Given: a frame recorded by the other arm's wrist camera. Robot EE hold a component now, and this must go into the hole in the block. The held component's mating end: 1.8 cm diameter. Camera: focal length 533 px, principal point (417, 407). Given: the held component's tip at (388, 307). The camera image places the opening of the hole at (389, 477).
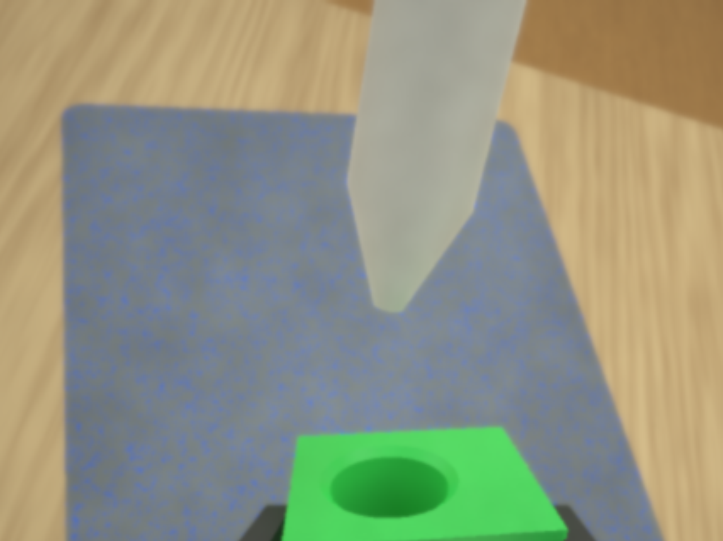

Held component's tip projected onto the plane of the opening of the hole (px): (389, 469)
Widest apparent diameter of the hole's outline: 119 px
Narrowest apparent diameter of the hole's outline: 62 px
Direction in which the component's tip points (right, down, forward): [-0.22, 0.88, 0.42]
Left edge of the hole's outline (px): (329, 478)
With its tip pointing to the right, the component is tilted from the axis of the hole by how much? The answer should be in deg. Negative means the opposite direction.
-11.5
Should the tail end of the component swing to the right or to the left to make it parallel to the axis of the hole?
Left
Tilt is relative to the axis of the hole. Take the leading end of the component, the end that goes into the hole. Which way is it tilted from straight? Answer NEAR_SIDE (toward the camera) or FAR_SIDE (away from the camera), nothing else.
FAR_SIDE
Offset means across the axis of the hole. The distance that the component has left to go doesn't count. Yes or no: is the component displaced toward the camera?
No
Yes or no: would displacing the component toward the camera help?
Yes
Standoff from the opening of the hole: 28.6 mm
